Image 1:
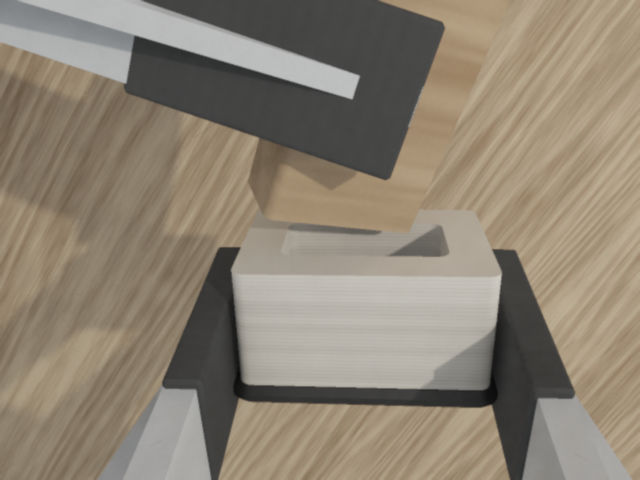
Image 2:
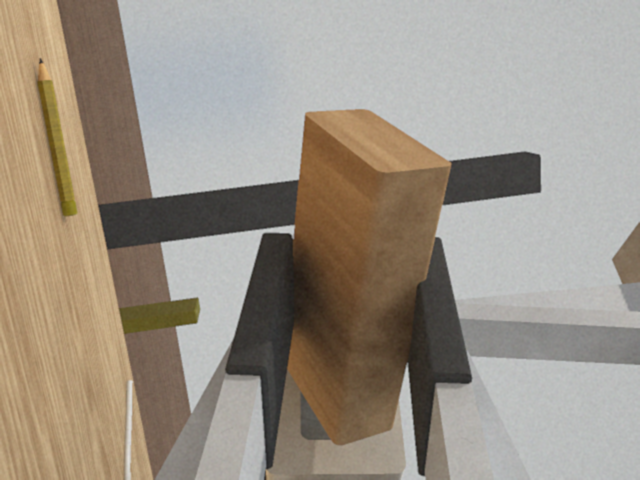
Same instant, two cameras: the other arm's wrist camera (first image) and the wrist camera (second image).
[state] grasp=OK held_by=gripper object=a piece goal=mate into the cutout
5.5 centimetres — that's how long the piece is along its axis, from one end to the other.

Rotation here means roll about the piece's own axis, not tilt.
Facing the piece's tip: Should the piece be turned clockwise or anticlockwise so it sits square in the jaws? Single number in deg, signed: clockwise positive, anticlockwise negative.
-29
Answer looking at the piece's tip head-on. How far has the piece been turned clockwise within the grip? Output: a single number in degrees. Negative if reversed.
29
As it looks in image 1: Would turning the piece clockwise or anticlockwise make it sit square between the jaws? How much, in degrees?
clockwise, 29°
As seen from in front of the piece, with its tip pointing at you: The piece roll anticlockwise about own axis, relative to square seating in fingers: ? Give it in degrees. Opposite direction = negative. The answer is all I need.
-29
